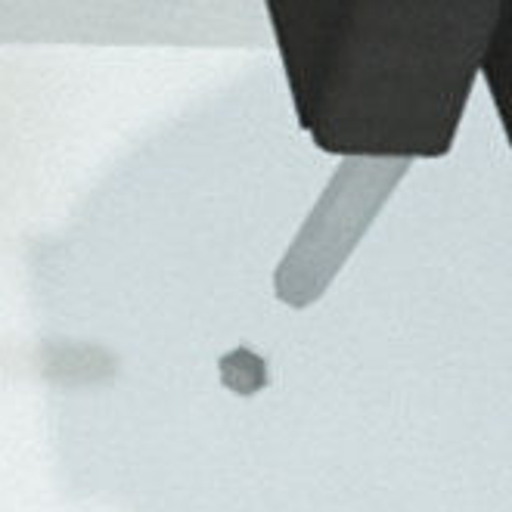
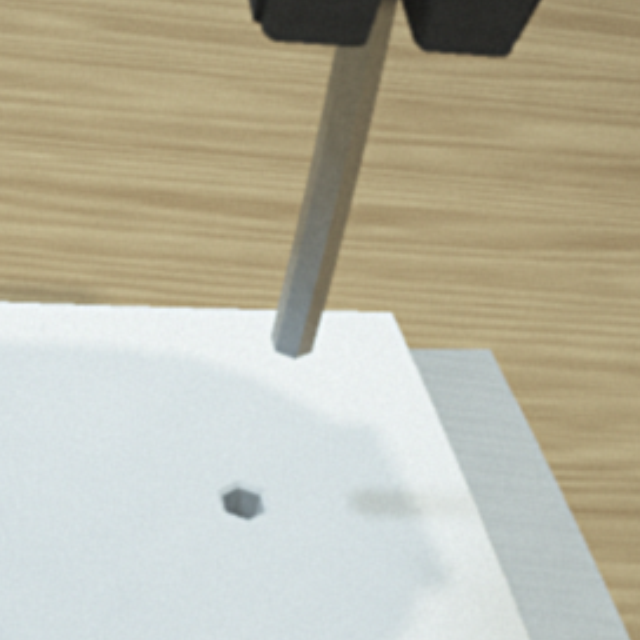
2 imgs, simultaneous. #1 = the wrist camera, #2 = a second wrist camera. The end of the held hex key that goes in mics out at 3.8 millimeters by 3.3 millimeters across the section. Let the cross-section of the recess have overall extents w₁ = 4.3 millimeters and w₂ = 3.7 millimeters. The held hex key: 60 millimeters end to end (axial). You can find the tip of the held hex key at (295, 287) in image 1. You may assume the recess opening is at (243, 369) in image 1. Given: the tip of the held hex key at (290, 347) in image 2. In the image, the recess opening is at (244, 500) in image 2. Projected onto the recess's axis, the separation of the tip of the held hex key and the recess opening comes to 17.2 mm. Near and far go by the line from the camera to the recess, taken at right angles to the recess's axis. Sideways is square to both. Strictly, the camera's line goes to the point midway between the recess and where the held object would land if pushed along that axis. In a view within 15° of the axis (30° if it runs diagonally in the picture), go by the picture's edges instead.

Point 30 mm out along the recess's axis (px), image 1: (356, 209)
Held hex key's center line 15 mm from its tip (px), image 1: (357, 190)
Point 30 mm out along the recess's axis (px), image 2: (316, 214)
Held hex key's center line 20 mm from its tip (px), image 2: (342, 133)
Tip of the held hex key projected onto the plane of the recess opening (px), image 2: (249, 499)
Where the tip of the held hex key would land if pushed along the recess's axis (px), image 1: (237, 370)

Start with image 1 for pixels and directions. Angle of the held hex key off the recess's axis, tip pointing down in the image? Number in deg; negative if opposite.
1

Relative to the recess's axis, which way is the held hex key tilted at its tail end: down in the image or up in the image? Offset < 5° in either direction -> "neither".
neither
